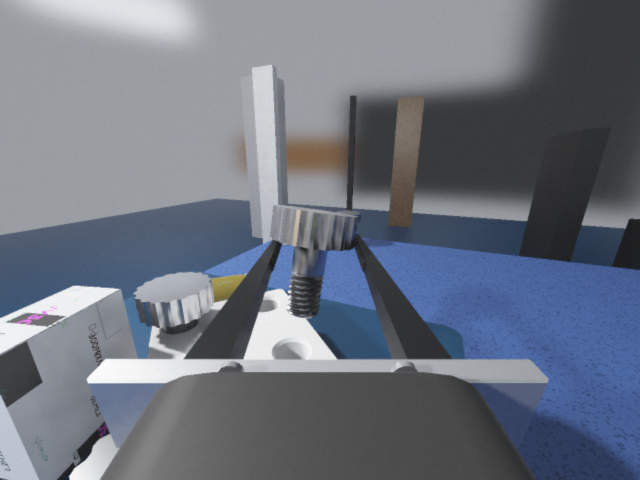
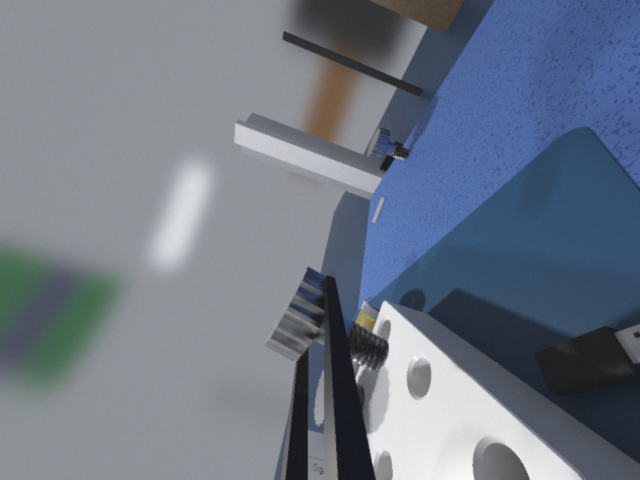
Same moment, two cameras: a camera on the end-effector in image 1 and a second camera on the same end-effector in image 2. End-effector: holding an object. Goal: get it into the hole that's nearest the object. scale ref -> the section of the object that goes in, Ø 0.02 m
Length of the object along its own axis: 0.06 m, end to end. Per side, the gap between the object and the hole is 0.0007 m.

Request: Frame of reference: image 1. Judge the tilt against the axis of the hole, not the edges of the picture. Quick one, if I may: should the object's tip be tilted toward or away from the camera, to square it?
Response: Away
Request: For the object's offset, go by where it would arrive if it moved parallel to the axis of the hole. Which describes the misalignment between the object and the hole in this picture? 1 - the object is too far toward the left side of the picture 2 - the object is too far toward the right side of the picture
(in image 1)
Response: 2
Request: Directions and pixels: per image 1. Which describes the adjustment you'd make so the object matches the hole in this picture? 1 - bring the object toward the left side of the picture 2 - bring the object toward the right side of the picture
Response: 1
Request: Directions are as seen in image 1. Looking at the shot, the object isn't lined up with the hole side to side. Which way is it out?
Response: Right
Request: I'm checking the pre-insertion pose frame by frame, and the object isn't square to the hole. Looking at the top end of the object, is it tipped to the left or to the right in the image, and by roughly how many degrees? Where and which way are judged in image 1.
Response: To the right, about 9°
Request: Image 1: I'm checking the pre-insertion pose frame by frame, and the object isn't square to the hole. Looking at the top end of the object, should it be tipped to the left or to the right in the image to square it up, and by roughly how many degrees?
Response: To the left, about 9°
